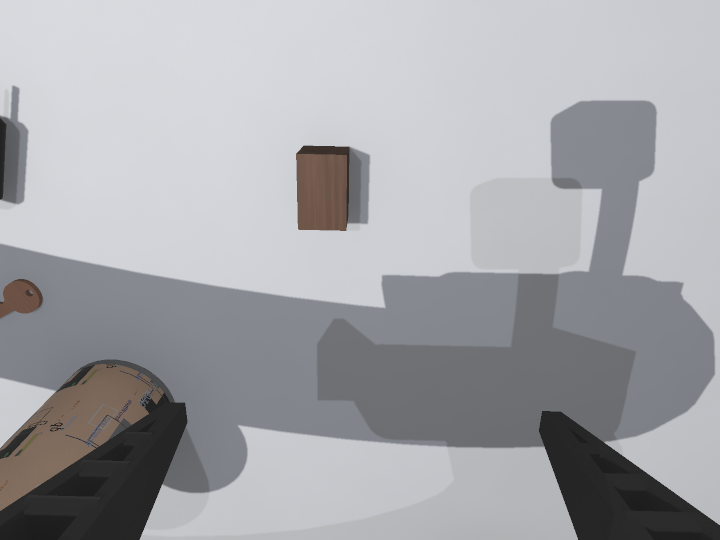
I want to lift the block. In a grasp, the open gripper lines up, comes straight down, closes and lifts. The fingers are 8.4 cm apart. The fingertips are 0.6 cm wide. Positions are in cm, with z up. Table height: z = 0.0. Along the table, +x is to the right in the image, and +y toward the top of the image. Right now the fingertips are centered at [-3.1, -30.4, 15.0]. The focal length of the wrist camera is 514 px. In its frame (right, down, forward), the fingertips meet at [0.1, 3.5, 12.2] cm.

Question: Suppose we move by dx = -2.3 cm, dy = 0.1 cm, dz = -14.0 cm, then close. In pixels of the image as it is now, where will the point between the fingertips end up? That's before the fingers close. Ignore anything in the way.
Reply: [320, 237]

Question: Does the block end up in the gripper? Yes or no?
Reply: No

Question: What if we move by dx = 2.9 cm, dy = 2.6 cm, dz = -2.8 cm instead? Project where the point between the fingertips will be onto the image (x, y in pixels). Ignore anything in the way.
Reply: [471, 271]

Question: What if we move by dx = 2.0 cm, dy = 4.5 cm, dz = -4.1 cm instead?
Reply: [437, 191]

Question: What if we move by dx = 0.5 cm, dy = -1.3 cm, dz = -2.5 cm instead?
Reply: [379, 399]

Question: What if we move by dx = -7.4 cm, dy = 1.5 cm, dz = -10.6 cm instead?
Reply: [189, 229]

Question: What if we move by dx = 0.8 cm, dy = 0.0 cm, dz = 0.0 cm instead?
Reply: [396, 418]

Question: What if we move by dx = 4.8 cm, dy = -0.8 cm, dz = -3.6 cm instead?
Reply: [521, 367]

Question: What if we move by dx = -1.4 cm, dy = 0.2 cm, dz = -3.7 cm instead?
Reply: [317, 335]

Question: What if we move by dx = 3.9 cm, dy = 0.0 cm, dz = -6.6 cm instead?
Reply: [475, 301]
